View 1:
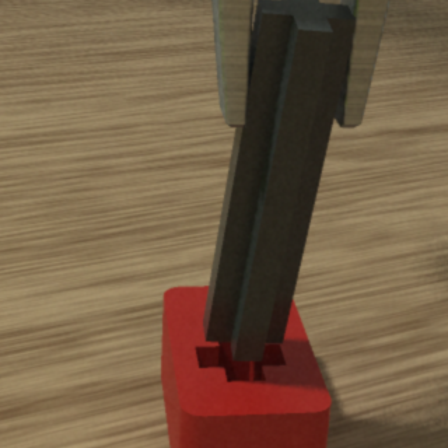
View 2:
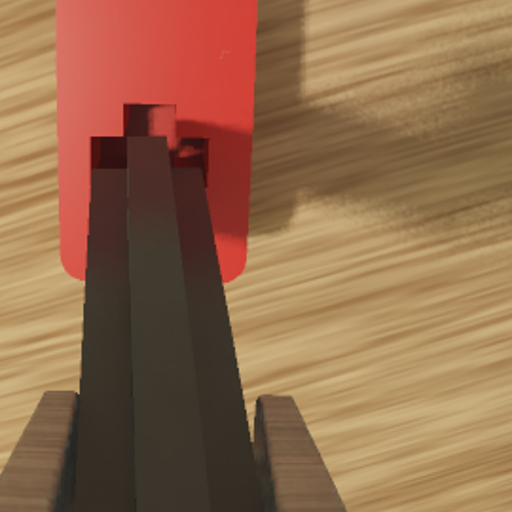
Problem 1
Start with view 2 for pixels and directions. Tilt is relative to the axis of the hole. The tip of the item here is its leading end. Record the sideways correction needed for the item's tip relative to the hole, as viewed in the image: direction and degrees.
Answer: Right, 3°
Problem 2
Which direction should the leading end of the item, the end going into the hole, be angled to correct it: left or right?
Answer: right
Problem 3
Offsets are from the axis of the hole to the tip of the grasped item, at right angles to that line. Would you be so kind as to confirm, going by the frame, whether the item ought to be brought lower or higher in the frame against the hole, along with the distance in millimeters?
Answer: Higher, 2.3 mm
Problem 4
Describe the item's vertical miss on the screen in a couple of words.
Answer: Too far down
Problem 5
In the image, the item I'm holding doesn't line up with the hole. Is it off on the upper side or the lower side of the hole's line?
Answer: lower
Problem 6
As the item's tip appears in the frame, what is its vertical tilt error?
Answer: Tip tilted up
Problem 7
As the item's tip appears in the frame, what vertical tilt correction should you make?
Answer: Tip tilted down
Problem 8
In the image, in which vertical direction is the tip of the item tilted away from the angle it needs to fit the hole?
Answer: Up
